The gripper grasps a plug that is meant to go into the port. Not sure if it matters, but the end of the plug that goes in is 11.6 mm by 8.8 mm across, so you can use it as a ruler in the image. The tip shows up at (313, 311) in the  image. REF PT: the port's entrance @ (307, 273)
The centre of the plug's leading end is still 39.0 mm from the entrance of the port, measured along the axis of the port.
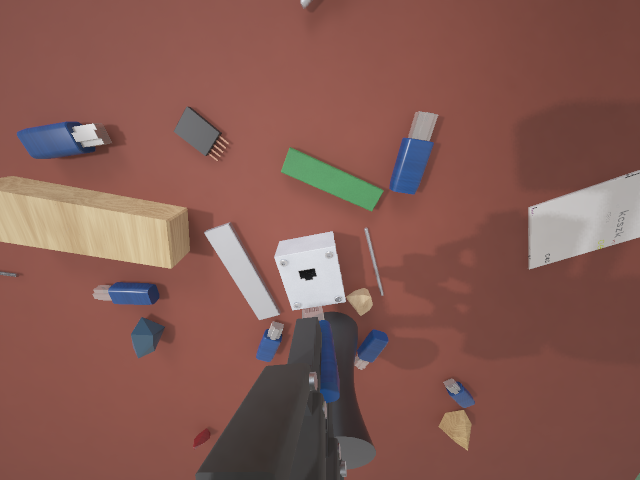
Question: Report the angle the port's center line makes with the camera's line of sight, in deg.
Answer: 35.3°
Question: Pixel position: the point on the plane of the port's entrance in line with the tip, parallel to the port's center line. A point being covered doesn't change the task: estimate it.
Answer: (313, 273)
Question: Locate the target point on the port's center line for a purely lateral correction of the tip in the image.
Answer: (305, 312)
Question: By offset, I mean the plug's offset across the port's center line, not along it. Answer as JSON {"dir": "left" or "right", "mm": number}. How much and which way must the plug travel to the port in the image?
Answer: {"dir": "left", "mm": 5}
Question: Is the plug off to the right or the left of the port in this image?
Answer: The right
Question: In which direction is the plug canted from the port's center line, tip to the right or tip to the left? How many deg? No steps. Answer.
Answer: left, 2.6°
